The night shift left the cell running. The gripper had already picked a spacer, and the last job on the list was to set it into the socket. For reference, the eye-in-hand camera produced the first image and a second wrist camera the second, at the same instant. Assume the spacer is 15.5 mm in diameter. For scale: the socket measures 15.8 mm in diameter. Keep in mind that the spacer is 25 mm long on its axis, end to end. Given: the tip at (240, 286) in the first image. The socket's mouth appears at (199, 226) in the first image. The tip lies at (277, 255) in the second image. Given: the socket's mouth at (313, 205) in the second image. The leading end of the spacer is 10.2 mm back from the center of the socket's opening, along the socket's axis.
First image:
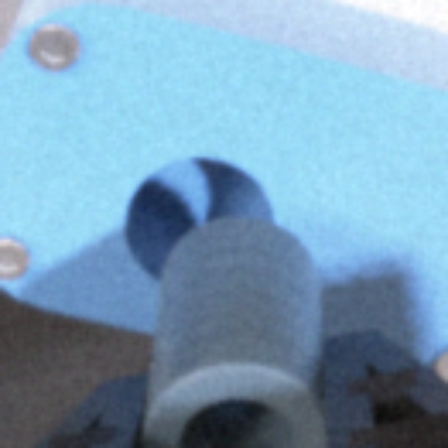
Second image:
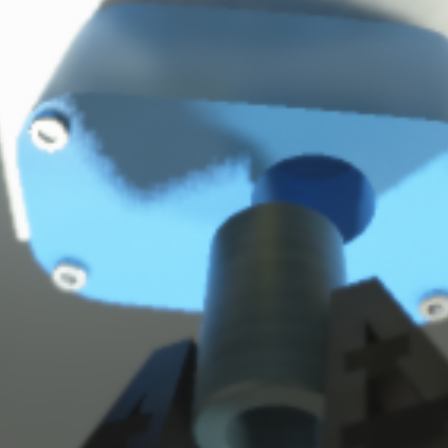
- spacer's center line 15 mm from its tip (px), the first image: (239, 375)
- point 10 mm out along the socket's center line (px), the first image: (201, 272)
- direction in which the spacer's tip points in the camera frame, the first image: [0.12, -0.51, 0.85]
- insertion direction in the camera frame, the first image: [0.08, -0.48, 0.87]
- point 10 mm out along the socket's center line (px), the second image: (312, 260)
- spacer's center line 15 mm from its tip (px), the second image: (276, 354)
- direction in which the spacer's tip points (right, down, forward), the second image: [0.00, -0.59, 0.81]
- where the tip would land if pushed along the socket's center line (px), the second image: (281, 199)
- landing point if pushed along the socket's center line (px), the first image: (235, 239)
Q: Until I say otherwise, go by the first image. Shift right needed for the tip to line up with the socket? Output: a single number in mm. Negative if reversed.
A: -4
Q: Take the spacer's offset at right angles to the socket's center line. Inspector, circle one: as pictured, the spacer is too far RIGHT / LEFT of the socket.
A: Right
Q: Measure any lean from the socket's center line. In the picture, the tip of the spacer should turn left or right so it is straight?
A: left
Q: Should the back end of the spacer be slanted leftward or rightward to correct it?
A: It should be slanted rightward.
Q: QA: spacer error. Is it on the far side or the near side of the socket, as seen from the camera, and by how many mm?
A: Far side, 2 mm
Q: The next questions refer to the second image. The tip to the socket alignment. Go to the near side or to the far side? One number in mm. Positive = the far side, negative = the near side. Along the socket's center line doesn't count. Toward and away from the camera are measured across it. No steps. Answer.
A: 1
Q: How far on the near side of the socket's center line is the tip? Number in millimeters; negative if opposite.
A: 1
